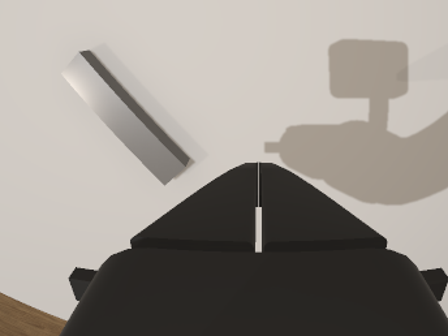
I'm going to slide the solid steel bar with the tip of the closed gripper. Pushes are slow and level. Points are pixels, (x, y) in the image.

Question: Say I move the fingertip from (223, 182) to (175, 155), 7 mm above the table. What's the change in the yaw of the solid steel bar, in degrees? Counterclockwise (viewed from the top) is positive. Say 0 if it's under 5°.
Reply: 0
